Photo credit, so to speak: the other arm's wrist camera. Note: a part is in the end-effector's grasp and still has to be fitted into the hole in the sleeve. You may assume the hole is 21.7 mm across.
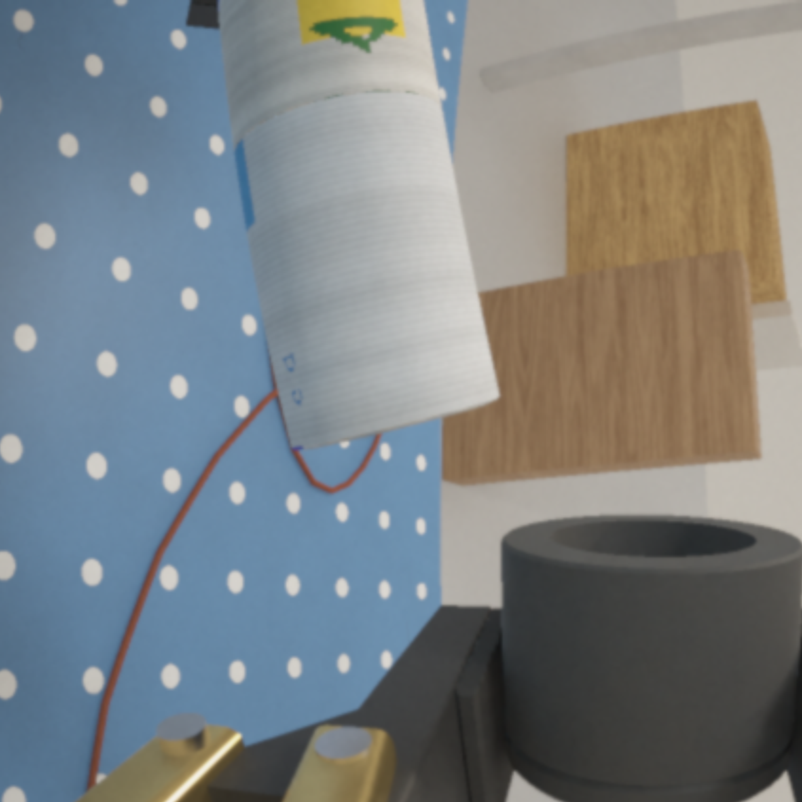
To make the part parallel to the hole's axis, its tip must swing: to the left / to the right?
Left
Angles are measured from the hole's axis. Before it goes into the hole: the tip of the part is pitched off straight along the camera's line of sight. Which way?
Away from the lens
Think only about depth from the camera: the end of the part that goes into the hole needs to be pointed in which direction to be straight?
Toward the camera
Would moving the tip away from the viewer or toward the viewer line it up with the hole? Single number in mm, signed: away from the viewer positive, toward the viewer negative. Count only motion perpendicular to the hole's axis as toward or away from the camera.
+3.8
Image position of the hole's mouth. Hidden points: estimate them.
(653, 536)
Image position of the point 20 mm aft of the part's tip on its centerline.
(354, 226)
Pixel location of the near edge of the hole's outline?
(671, 557)
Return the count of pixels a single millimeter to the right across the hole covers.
9.4
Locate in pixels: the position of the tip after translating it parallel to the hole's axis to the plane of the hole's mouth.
(398, 543)
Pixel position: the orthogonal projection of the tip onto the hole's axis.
(656, 424)
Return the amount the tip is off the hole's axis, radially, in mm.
26.4
